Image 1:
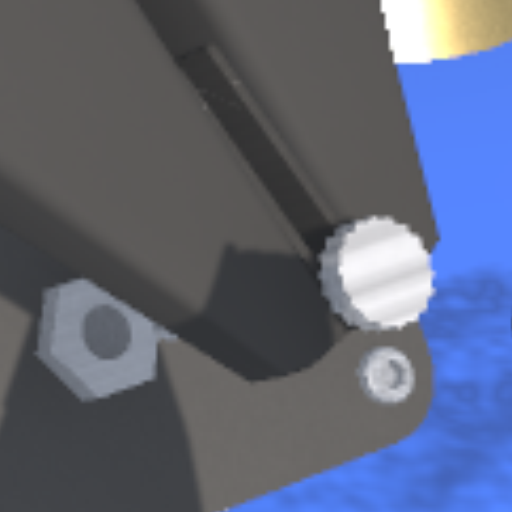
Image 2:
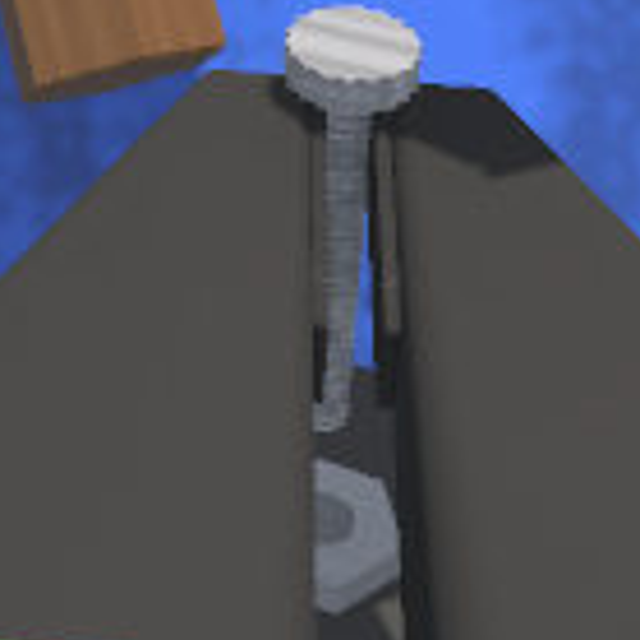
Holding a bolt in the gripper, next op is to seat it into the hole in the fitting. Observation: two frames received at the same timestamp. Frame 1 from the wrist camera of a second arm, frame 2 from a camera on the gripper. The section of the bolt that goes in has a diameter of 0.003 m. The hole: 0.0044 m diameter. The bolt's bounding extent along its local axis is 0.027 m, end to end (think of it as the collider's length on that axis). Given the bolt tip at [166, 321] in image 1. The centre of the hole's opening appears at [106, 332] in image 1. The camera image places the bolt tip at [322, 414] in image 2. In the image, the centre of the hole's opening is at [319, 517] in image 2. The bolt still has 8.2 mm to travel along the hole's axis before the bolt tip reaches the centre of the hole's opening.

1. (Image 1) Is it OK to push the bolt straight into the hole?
Yes. It's lined up and straight, so slide it straight in.
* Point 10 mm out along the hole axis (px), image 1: [173, 317]
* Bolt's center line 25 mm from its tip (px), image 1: [370, 275]
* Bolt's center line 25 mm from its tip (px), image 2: [350, 69]
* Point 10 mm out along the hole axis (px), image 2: [330, 397]
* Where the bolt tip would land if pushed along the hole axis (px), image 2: [313, 512]
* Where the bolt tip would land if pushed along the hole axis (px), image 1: [112, 333]
